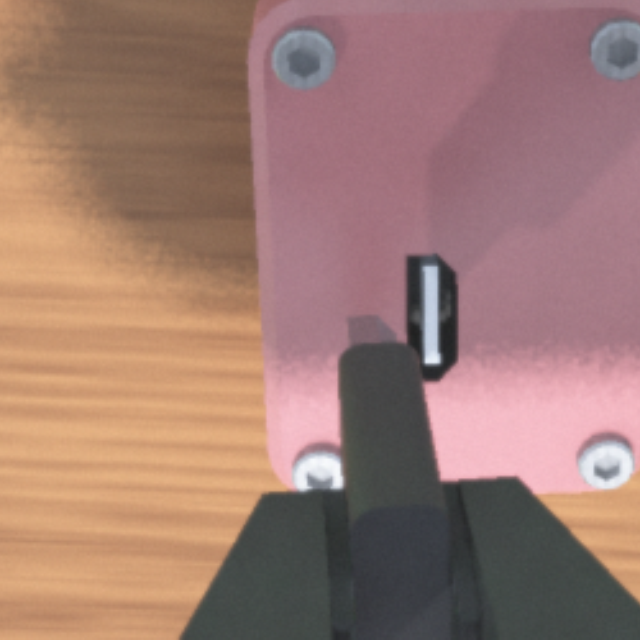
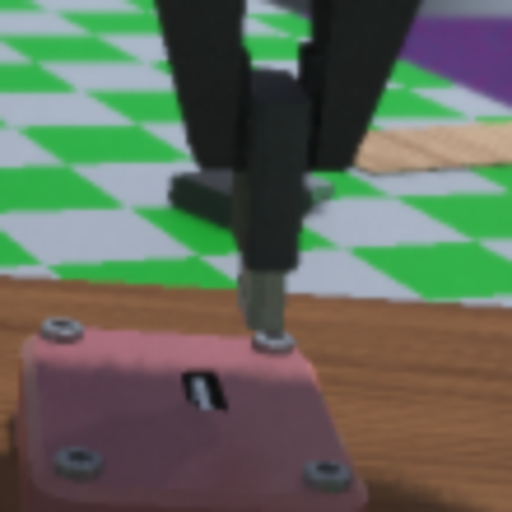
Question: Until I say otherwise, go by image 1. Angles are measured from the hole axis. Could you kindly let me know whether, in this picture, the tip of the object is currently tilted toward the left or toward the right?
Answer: The tip is tilted toward the left.
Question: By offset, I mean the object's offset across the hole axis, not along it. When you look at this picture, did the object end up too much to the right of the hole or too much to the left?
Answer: left
